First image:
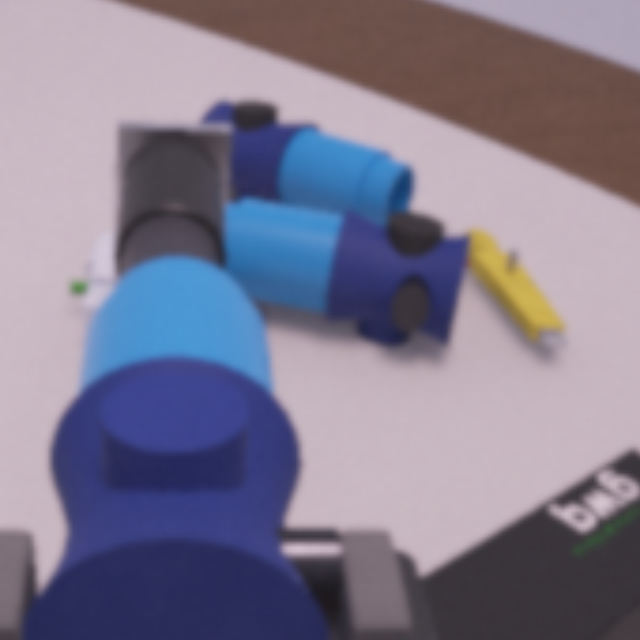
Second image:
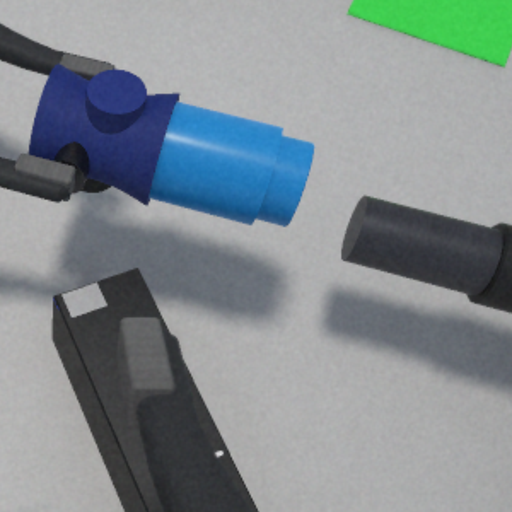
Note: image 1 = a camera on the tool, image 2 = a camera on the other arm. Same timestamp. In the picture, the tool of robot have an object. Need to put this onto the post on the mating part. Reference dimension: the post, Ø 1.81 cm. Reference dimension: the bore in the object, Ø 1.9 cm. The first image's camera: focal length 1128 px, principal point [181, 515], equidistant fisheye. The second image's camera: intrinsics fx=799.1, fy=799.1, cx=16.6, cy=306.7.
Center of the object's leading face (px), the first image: [176, 325]
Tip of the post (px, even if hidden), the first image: [168, 342]
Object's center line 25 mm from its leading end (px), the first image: [175, 416]
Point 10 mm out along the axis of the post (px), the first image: [168, 373]
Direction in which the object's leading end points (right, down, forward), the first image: [0.00, -0.61, 0.79]
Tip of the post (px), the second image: [353, 228]
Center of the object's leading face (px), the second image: [299, 185]
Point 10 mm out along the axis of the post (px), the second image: [316, 218]
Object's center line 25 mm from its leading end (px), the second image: [204, 161]
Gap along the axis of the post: 18.0 mm
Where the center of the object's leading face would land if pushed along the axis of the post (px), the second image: [371, 203]
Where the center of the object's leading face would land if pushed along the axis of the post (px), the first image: [176, 273]
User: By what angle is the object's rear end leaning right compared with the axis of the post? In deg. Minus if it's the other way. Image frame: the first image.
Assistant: 0
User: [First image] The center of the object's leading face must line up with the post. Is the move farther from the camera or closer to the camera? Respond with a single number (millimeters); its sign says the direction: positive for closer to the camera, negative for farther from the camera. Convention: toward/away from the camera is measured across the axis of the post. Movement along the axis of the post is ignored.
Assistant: -12.8
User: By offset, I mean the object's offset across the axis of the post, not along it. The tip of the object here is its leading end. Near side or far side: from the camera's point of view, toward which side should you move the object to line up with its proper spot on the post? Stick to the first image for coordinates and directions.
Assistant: Far side
